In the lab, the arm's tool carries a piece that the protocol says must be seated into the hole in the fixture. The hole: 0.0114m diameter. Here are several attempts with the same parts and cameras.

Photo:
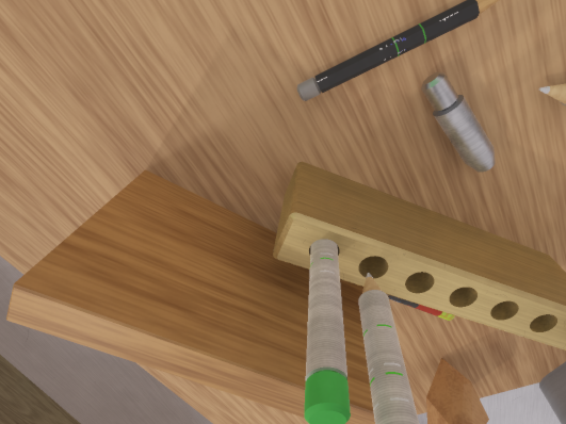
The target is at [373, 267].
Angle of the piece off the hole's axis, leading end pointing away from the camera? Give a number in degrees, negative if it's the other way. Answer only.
0
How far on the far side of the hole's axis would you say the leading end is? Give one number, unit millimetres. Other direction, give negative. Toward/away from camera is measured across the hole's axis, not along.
-0.8
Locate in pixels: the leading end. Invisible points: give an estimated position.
[368, 273]

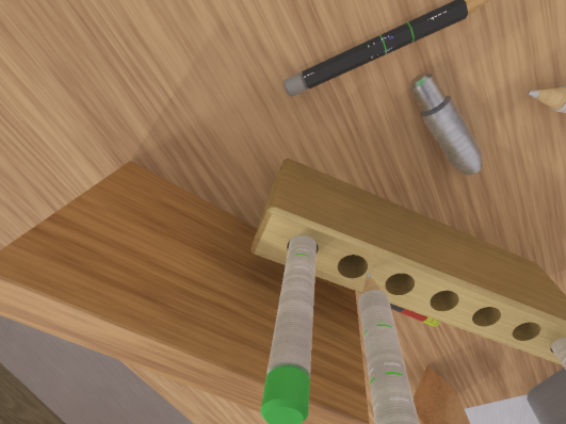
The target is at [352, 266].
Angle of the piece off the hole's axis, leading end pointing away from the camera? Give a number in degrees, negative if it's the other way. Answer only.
-1
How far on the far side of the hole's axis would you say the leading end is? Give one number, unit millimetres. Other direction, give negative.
2.5
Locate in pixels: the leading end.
[368, 273]

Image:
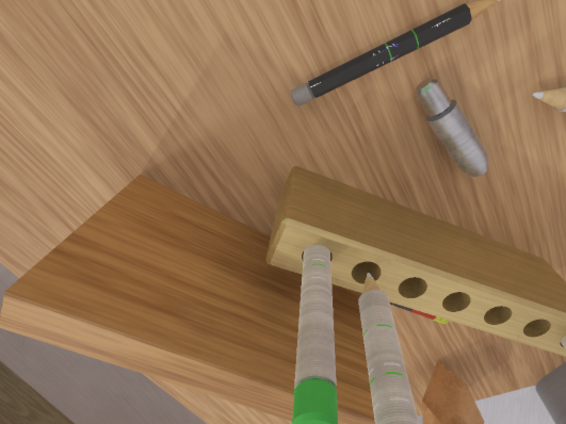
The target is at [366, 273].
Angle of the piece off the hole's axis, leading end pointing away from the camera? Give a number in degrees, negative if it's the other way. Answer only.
0
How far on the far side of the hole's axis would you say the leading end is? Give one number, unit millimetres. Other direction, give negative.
-2.2
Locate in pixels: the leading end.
[368, 273]

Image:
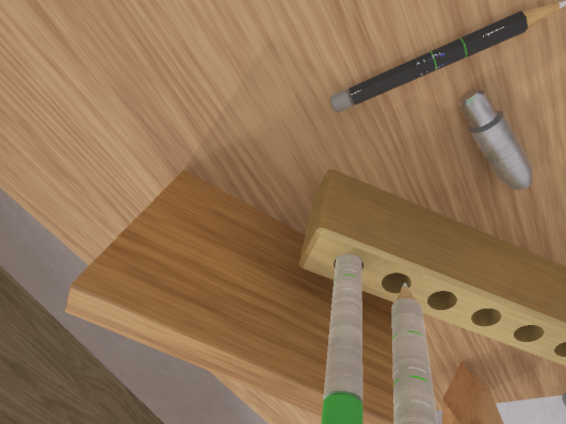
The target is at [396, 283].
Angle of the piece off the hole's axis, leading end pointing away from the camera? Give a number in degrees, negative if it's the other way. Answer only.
8
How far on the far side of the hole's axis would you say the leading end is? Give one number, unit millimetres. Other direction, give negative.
-2.9
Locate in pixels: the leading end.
[404, 284]

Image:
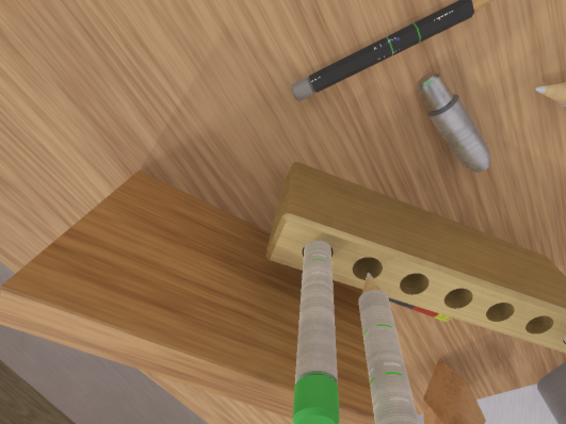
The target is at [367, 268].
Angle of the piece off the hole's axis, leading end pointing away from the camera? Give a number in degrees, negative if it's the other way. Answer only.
0
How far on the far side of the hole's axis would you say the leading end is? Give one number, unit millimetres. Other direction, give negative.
0.0
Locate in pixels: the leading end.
[368, 273]

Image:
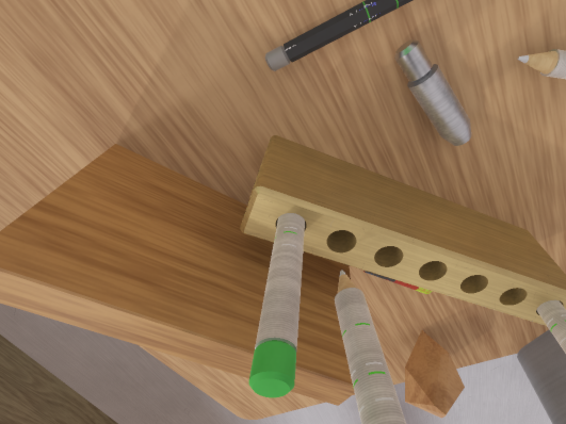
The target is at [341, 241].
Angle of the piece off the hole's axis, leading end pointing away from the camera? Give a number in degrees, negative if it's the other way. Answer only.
1
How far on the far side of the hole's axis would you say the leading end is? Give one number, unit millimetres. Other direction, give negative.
6.2
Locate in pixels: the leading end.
[341, 270]

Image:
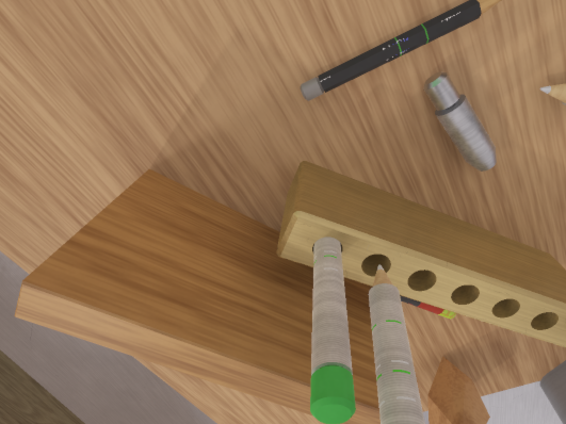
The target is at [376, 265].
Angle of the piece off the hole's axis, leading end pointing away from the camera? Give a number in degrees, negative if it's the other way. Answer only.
-3
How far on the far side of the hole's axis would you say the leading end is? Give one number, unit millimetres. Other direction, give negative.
-4.3
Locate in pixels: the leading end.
[379, 265]

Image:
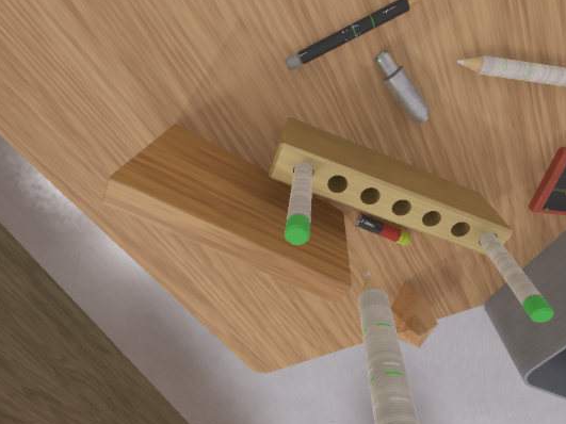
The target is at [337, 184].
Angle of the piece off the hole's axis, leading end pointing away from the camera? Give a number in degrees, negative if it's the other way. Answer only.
1
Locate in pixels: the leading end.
[367, 272]
